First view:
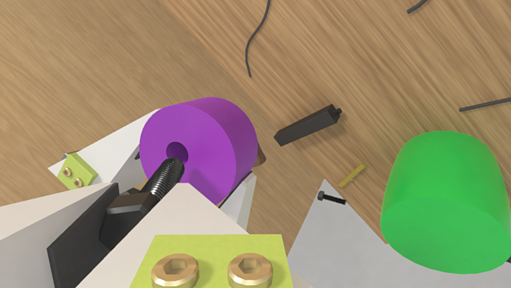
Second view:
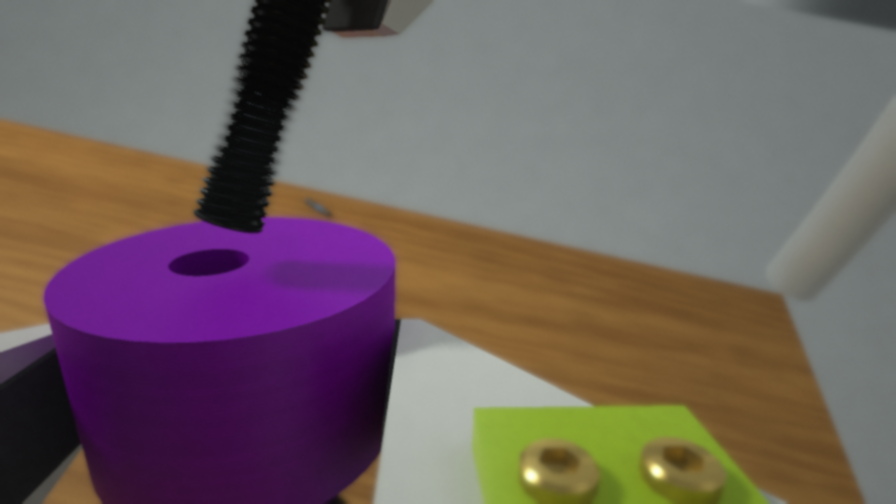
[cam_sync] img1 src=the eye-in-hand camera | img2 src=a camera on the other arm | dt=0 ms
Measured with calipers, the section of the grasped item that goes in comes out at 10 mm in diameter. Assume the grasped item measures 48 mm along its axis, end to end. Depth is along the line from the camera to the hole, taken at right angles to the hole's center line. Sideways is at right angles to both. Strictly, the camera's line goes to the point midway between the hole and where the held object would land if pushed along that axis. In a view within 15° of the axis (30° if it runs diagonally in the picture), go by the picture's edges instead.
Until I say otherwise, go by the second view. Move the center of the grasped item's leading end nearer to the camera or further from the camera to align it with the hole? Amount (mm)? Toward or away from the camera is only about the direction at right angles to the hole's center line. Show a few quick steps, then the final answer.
The second view: tip at (228, 223), hole at (210, 261)
The first view: tip at (173, 167), hole at (177, 154)
Let g be the gap along the axis, d the offset away from the second view's camera, and s the offset to the right in the second view
s ≈ 3.1 mm
In the second view it looks 5.2 mm out along the axis: 0.94 g + 0.35 d - 0.01 s = 5.2
In the first view it looks 4.0 mm out along the axis: 0.62 g - 0.54 d - 0.57 s = 4.0
Solving: g = 6.7 mm, d = -3.0 mm
Answer: further, 3.0 mm
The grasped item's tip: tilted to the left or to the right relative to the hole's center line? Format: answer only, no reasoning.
left
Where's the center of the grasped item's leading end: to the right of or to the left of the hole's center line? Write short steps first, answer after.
Tip at (228, 223), hole at (210, 261)
Gap along the axis ≈ 6.7 mm
Pushed straight in, it lands at (233, 266)
Its miss has a component of 22.4 px to the right
Scale that way ≈ 7.24 px/mm
Offset = 22.4 / 7.24 = 3.1 mm
Answer: right
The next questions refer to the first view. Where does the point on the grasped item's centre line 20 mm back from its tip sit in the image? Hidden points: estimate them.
(159, 188)
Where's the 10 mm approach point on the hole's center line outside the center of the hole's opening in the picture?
(163, 161)
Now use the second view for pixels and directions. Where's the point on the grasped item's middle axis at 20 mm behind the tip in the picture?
(267, 89)
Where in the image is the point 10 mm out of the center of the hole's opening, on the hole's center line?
(201, 197)
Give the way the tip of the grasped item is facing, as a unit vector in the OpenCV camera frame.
[-0.32, 0.94, 0.11]
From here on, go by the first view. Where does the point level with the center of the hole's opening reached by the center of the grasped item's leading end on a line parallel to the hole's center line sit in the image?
(182, 162)
